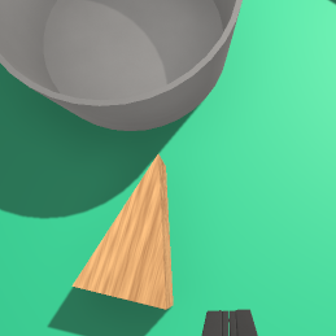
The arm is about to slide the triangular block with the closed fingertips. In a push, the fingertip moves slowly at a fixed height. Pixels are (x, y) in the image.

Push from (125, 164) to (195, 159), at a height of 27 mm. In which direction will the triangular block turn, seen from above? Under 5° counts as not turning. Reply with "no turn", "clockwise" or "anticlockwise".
clockwise

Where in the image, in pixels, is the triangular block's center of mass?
(138, 249)

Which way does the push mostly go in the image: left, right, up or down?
right
